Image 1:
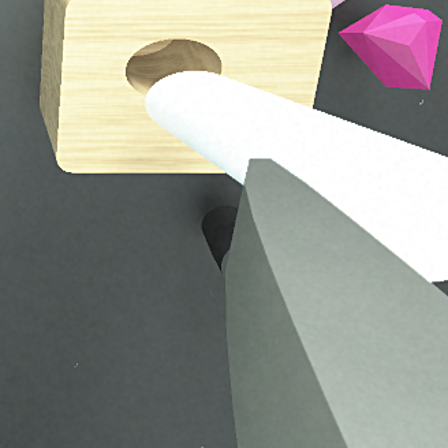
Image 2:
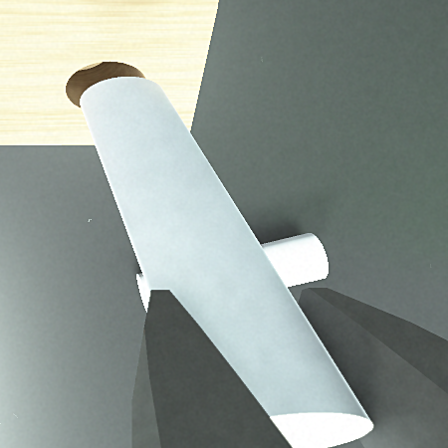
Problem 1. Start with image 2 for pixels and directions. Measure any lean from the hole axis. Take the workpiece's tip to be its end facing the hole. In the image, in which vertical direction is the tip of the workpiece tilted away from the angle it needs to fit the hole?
Up
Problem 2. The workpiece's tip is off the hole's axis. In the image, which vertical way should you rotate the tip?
Down
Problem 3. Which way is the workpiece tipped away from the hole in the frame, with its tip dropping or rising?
rising
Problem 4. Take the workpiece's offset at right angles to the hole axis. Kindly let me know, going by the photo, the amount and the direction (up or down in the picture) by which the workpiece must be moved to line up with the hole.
Down, 4.2 mm
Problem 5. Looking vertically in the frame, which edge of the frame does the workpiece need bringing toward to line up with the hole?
The bottom edge
